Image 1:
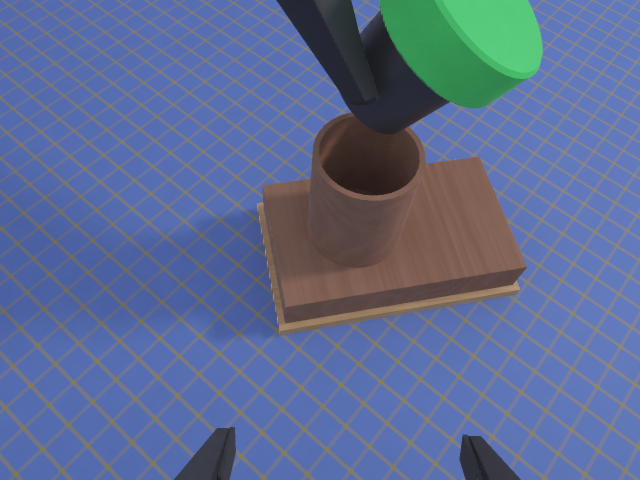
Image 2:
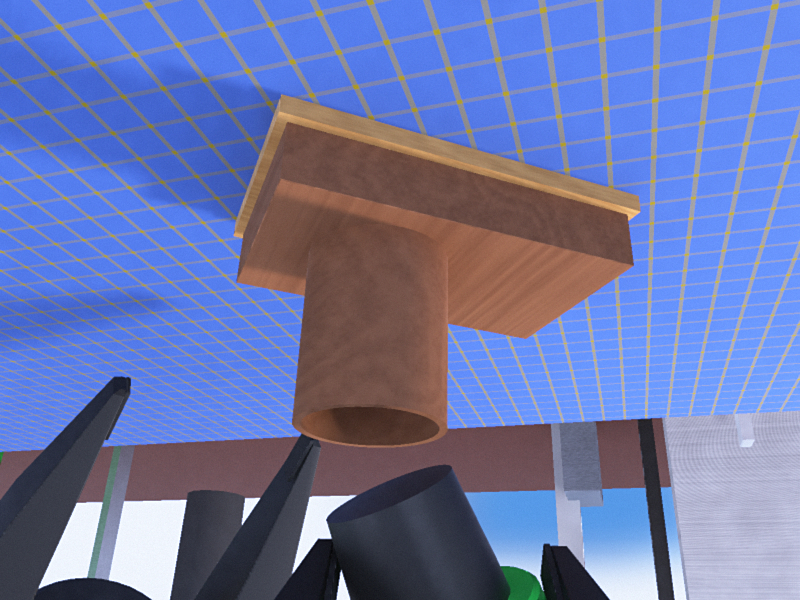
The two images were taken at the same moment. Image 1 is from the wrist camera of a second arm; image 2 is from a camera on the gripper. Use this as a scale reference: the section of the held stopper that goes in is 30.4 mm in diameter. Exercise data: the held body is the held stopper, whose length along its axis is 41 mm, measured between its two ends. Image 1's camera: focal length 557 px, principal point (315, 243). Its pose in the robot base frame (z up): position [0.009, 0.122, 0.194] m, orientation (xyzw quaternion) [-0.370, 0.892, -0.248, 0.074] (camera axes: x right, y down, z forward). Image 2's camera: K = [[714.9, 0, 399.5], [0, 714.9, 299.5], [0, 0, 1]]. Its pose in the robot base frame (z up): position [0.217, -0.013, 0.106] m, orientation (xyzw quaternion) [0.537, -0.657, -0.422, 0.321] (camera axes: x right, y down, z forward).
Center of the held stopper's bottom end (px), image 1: (373, 92)
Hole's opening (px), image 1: (369, 153)
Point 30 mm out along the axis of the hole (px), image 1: (385, 79)
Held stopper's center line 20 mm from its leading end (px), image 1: (423, 50)
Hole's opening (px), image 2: (370, 427)
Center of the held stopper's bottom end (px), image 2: (389, 492)
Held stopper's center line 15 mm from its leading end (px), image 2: (417, 563)
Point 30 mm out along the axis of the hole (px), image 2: (362, 571)
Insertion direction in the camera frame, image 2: [0.03, -0.90, 0.44]
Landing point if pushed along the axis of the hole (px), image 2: (392, 417)
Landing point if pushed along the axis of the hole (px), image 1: (366, 128)
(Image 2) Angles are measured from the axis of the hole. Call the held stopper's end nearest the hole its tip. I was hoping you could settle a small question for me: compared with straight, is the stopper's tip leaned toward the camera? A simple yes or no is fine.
Yes
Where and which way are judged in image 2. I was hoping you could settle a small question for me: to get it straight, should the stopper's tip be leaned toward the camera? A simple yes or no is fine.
No
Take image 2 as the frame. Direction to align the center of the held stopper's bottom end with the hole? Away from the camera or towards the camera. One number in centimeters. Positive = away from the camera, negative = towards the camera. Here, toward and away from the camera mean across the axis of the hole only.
0.9
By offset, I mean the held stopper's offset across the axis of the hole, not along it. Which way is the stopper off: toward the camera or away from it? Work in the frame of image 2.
Toward the camera, 9 mm.
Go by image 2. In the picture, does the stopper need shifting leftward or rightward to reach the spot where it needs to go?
It needs shifting leftward.
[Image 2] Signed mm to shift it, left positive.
5 mm
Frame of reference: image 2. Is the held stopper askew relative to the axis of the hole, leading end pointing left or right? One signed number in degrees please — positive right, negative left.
-24.4
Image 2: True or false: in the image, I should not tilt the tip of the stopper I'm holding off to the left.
True
